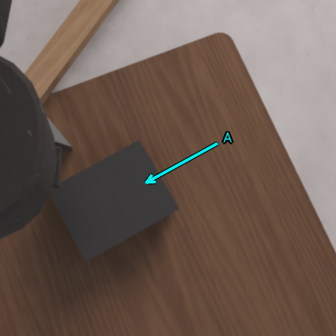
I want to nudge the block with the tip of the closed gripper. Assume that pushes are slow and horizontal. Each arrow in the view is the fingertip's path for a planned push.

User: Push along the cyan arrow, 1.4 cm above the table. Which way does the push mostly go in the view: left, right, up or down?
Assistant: left

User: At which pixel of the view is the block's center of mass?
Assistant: [112, 201]

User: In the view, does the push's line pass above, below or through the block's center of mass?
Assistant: Through it

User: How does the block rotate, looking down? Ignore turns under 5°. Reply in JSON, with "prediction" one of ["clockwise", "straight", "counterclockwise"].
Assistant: {"prediction": "straight"}
